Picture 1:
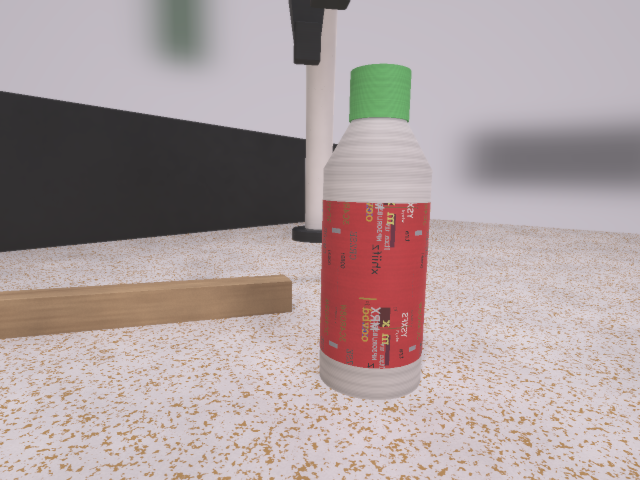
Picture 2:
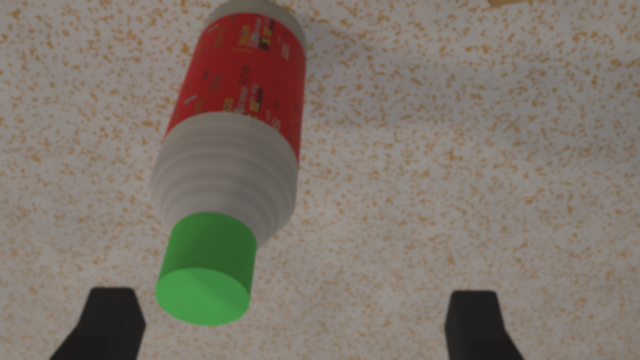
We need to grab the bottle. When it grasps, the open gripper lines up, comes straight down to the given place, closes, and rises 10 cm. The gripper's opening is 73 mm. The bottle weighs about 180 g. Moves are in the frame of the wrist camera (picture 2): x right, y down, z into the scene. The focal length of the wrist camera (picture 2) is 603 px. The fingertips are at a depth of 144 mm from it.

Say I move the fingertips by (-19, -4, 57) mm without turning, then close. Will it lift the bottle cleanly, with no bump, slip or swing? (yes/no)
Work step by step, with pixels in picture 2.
Open fingertips: (134, 257) and (352, 259)
Their height above the table: 125 mm
Way in: clear.
The fingers overlap it by 23 mm from their tips.
Width at the pads: 28 mm
Once gripped, the pads press on it about 10° from head-on.
Weight: about 180 g
Center of mass: (237, 126), 8 mm horizontally from the middle of where it's gripped
The pads can hold that.
Answer: yes

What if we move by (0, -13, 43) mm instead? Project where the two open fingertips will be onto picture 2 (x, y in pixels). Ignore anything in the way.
(182, 236) and (417, 238)

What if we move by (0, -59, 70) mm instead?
(199, 101) and (405, 101)

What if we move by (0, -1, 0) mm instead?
(141, 303) and (446, 306)

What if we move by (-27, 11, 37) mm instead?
(90, 318) and (331, 320)

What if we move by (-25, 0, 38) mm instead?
(97, 280) and (338, 282)
